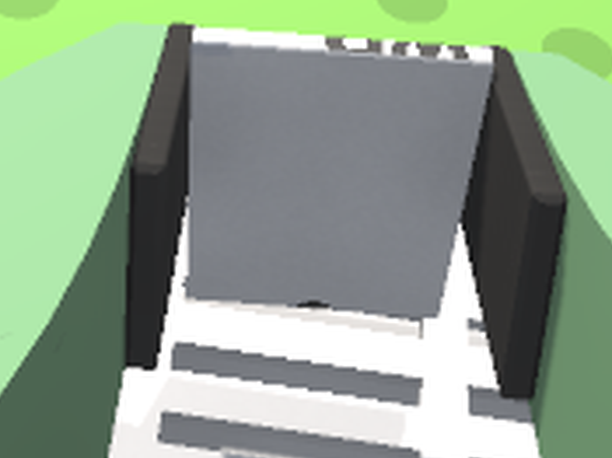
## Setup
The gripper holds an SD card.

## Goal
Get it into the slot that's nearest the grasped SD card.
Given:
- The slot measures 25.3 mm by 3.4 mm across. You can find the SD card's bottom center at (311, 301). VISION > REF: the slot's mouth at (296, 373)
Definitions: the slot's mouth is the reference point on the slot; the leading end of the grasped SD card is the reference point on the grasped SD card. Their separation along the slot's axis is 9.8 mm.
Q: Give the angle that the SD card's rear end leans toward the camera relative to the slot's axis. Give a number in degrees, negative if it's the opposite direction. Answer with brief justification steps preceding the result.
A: If it were straight, the SD card would be seen about 35° from end-on
It's seen about 40° from end-on
Its rear end leans 40 - 35 = 5° away from the camera, so its bottom points toward the camera
=> -5
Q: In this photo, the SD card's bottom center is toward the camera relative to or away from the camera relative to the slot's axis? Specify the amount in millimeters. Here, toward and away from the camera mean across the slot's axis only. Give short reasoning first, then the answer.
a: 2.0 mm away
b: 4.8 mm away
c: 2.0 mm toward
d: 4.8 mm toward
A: Bottom at (311, 301), slot at (296, 373)
Gap along the axis ≈ 9.8 mm
Pushed straight in, it lands at (297, 356)
Its miss has a component of 17.4 px away from the camera
Scale that way ≈ 8.54 px/mm
Offset = 17.4 / 8.54 = 2.0 mm
=> a
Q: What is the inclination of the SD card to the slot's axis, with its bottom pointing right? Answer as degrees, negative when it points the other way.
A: 5
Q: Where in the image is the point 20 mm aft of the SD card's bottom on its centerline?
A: (329, 151)
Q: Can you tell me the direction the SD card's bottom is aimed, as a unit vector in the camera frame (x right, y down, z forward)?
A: [-0.03, 0.74, 0.67]
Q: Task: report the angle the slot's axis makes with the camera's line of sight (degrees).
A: 32
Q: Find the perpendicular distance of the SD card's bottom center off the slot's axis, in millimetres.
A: 2.1
